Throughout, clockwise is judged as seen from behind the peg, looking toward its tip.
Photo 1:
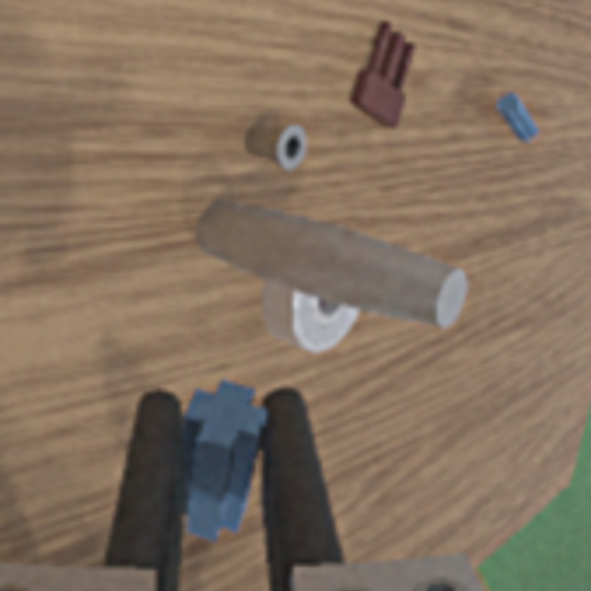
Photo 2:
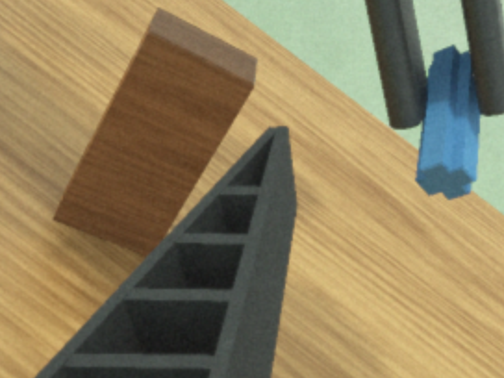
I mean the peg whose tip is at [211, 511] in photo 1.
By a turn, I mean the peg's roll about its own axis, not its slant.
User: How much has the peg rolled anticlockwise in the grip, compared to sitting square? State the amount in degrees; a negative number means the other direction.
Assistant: -19
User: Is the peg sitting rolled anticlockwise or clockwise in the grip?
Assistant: clockwise
